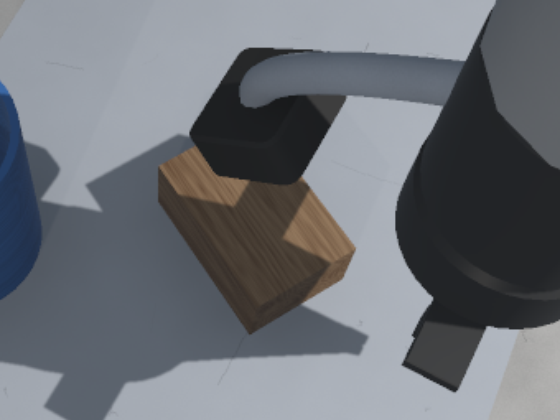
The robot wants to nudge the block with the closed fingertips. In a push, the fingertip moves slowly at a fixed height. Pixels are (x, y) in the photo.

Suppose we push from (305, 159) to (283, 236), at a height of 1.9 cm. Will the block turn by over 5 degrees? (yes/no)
yes
